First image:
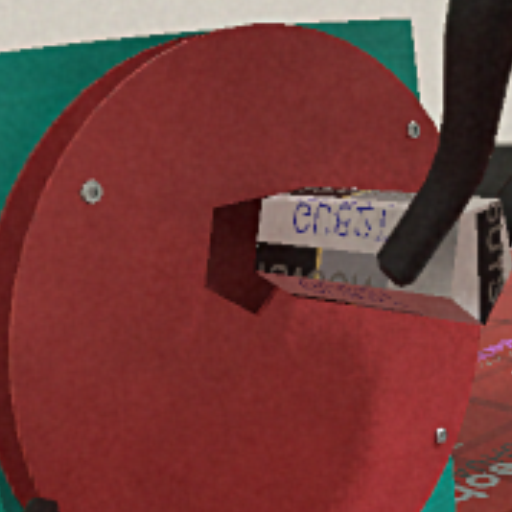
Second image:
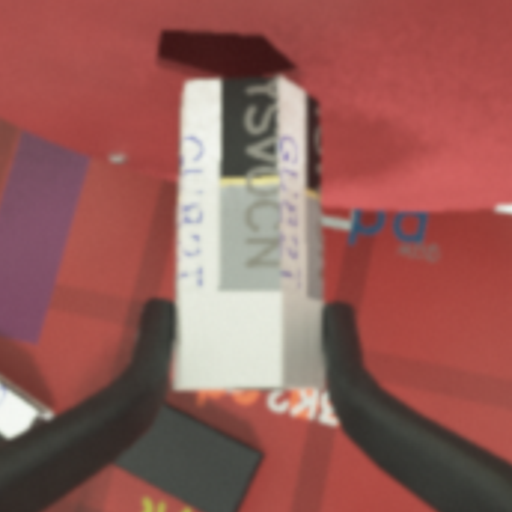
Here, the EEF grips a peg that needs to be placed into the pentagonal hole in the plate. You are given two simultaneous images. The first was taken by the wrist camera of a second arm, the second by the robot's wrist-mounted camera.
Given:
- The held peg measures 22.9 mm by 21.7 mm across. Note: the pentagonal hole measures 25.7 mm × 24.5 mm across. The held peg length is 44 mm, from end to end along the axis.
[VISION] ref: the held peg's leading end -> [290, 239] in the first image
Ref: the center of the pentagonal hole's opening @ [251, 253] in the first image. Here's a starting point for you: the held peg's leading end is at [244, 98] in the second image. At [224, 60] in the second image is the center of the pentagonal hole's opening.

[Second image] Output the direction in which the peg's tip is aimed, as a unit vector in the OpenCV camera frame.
[0.01, -0.97, 0.26]
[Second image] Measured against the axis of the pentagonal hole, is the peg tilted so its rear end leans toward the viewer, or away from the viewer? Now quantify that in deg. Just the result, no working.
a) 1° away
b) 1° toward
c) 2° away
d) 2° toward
c
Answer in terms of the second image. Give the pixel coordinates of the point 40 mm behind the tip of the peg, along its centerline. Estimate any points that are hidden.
[243, 358]
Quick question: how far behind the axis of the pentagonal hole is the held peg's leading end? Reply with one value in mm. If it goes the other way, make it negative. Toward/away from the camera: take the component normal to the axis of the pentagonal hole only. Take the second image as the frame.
-3.2
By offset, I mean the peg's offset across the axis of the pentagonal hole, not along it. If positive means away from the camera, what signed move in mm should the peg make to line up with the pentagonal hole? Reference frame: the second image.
+3.2 mm
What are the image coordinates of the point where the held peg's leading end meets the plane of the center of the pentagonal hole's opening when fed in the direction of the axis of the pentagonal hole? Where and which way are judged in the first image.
[267, 238]
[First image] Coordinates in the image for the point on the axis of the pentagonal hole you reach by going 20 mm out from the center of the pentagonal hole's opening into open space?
[318, 258]
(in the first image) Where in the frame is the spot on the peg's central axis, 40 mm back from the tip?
[461, 258]
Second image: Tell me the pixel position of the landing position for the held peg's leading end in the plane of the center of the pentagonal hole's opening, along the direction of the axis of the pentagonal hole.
[251, 56]
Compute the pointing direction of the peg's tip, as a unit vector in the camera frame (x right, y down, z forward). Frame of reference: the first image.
[-0.78, -0.16, 0.61]
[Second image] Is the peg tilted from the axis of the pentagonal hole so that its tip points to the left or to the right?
Left
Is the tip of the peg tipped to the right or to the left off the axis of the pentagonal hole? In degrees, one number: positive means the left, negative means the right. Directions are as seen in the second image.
+8
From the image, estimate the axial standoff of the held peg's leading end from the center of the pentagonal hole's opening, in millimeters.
7.1 mm
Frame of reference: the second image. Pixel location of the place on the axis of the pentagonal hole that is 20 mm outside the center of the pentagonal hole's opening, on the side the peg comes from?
[206, 178]
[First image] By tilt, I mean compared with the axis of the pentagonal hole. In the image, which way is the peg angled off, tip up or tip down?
Tip up
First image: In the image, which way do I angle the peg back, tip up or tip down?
Tip down
